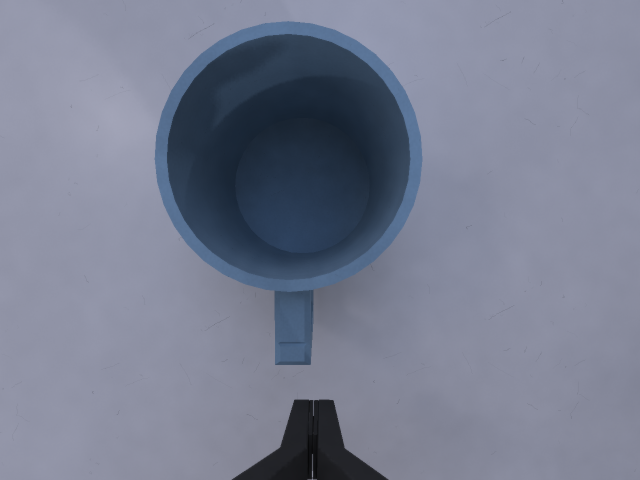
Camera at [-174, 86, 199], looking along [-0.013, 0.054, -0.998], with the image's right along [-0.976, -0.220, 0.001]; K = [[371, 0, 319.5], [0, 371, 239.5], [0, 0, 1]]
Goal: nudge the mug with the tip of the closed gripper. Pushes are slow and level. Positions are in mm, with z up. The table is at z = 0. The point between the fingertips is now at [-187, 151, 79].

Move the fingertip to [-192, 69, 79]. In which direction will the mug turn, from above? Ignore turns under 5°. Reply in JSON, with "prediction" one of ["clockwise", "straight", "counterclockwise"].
{"prediction": "counterclockwise"}

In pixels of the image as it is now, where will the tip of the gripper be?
[384, 180]

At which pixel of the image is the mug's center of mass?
[298, 193]

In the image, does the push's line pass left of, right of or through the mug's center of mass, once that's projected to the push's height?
Right of it
